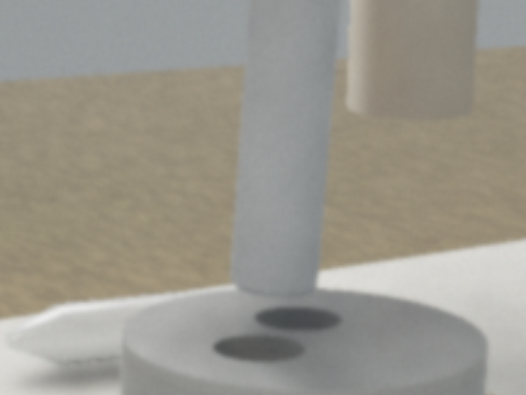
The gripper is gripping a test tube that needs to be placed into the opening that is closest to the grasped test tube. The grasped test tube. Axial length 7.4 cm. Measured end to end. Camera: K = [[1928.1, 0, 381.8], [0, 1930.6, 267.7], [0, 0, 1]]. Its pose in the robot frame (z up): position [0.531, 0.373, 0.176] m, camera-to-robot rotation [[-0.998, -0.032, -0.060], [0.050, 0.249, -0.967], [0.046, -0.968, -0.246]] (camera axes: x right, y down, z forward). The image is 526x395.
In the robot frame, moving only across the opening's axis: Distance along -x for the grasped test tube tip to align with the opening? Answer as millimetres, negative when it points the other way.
-2
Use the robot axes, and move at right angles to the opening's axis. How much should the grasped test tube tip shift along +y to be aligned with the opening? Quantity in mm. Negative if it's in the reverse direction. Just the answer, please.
+3
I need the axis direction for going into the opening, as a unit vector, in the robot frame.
[0.00, 0.00, -1.00]
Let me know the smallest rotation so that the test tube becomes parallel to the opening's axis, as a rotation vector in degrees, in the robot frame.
[0, 2, 0]
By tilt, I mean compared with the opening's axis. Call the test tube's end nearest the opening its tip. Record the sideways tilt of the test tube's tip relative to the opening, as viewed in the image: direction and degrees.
Left, 2.3°
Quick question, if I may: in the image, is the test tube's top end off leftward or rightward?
It is off 2.3° rightward.
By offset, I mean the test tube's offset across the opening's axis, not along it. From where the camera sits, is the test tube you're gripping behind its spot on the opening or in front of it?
Behind
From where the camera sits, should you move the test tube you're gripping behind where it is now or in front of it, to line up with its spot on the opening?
In front
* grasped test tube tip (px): (273,286)
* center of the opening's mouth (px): (259,348)
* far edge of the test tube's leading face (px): (273,276)
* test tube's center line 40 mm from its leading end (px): (290,68)
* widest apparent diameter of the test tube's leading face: 79 px
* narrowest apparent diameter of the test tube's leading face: 21 px
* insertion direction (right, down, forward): [-0.05, 0.97, 0.25]
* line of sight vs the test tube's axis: 74.7 degrees
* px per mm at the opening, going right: 5.5
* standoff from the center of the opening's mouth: 11 mm
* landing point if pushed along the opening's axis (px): (271,343)
